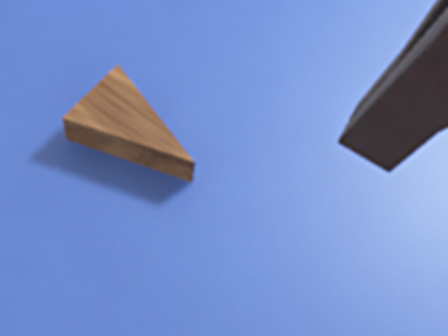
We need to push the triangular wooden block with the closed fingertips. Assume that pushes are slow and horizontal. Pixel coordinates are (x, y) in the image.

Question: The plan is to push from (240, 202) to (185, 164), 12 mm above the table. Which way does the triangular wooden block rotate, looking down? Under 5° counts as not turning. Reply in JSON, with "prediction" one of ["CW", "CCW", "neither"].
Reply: {"prediction": "neither"}
